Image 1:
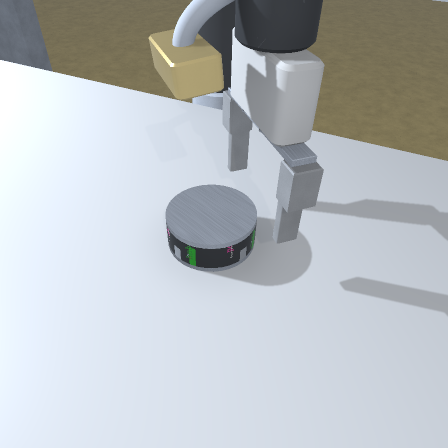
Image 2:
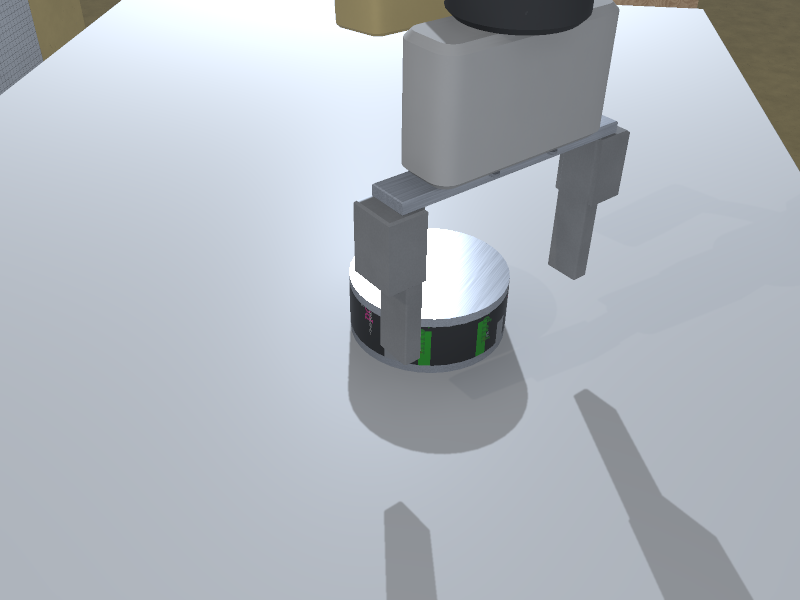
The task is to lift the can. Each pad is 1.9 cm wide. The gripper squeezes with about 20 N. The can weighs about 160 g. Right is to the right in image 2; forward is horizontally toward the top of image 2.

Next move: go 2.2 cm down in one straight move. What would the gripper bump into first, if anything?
Nothing
